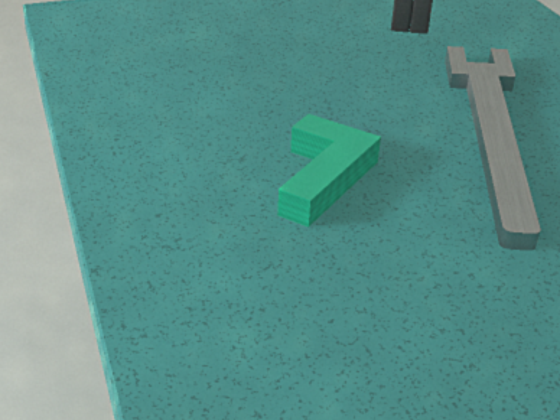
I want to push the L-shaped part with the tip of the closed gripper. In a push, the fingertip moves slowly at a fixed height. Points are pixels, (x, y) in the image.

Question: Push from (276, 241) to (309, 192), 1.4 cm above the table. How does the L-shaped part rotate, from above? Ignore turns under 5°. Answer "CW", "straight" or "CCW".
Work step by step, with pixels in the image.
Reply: In the image, it goes mostly up.
The center of mass is at (328, 165).
The push's line passes through the center of mass.
Pushing up, through the center of mass, slides it with almost no turn.
Answer: straight
